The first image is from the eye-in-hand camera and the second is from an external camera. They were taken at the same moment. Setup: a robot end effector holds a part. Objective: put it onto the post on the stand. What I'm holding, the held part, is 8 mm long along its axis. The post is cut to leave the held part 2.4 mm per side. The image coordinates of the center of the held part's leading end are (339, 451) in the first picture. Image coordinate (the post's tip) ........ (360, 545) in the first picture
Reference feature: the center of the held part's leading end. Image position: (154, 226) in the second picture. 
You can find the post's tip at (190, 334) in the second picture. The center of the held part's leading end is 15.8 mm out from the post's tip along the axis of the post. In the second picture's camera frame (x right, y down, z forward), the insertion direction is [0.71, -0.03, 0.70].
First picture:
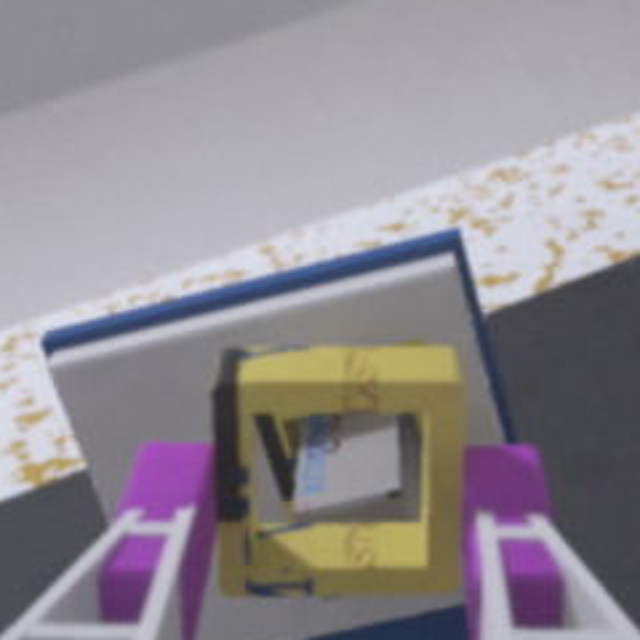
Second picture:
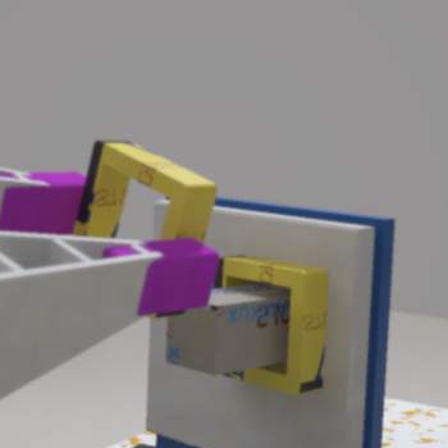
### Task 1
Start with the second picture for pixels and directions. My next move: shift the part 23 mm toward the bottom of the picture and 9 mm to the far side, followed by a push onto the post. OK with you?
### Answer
Not yet. Turn the part 16° counterclockwise, as seen from its rear end. Then make that move, and guide it straight on.
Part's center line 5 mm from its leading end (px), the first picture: (339, 475)
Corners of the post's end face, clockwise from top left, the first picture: (292, 513), (399, 488), (427, 577), (323, 601)
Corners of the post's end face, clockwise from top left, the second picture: (168, 295), (217, 305), (214, 375), (165, 362)
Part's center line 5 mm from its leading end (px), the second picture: (136, 227)
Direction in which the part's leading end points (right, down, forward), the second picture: [0.69, -0.03, 0.72]
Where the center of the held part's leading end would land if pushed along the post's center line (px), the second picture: (210, 222)
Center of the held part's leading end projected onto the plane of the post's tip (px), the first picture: (342, 384)
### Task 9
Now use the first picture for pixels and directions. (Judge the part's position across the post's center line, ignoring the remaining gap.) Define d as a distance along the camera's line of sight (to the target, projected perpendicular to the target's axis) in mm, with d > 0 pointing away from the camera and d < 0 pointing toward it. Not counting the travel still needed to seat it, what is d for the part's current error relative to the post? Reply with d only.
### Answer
-25
